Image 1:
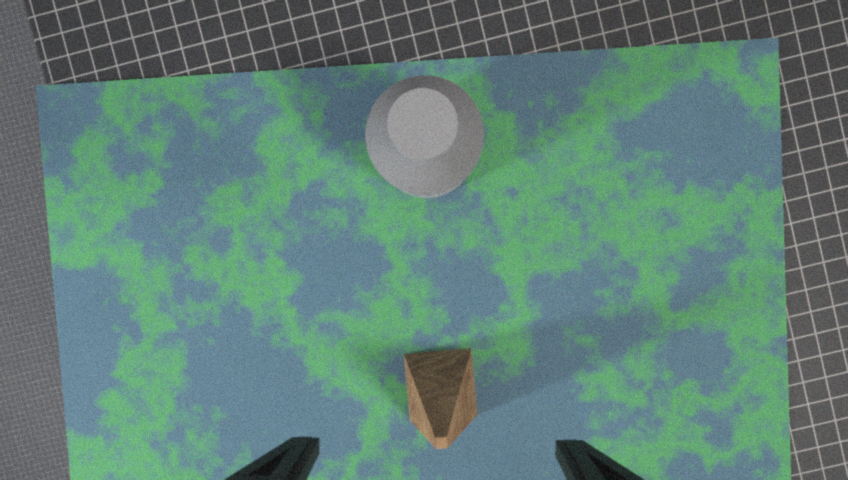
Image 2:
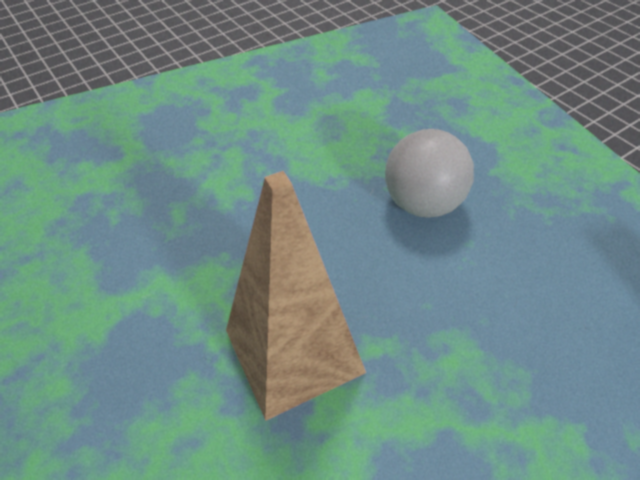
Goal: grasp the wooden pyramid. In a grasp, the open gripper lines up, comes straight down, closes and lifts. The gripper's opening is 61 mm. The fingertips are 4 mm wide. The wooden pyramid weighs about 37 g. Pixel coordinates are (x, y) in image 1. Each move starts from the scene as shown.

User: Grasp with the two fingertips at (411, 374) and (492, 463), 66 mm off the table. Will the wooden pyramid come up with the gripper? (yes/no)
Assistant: no

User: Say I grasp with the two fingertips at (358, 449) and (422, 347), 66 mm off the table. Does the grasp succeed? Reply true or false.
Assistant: false
